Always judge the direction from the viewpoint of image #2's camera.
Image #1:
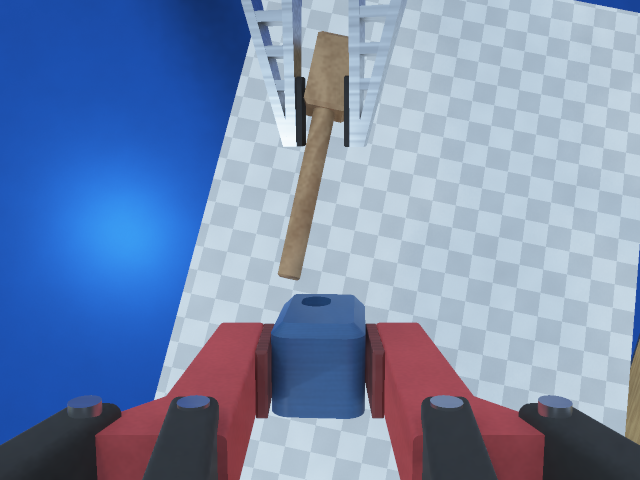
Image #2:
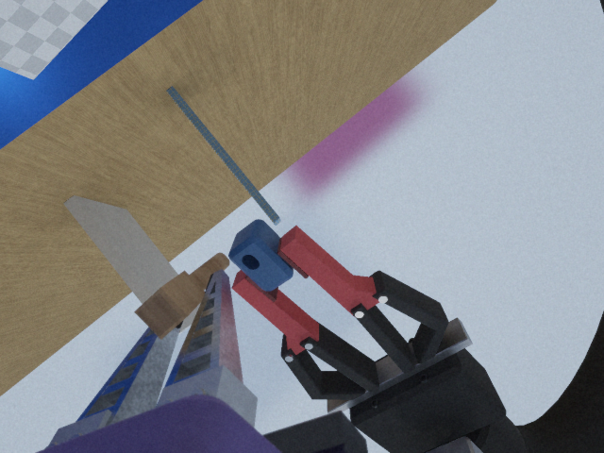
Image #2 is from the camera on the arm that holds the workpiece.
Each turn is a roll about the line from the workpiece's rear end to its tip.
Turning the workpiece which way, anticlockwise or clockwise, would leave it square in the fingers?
Clockwise
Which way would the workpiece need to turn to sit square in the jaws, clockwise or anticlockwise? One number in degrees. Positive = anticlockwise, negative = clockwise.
-15
